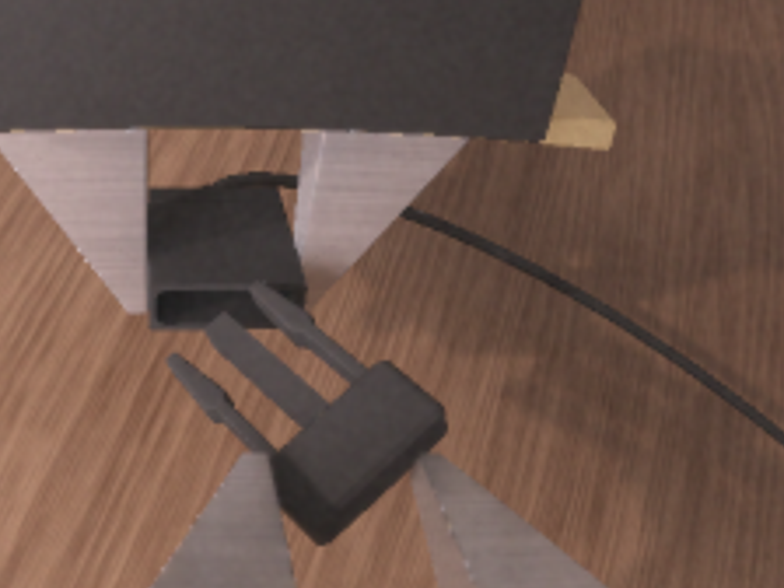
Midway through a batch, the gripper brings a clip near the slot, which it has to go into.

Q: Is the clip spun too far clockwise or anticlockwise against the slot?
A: anticlockwise

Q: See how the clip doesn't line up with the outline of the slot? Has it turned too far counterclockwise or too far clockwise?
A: counterclockwise

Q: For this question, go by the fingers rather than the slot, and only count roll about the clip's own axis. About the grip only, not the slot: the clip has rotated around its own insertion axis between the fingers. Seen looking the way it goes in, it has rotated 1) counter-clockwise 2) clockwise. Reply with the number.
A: 1

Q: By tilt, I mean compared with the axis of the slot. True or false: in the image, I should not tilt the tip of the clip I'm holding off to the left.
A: True

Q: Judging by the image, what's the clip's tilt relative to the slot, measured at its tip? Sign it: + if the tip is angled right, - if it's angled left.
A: -31°

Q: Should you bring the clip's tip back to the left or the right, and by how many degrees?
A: The right, 31°

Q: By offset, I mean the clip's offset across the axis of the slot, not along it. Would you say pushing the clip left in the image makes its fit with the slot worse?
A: Yes

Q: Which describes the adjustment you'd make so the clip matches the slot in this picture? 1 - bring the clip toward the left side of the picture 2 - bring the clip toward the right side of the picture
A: 2

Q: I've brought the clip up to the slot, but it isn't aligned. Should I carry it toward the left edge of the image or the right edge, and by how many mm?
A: The right edge, 2 mm

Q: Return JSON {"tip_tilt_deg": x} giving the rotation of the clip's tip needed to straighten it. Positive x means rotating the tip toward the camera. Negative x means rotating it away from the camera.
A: {"tip_tilt_deg": -8}

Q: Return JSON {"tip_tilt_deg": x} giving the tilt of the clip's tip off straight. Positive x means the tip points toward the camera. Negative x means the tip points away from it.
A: {"tip_tilt_deg": 8}
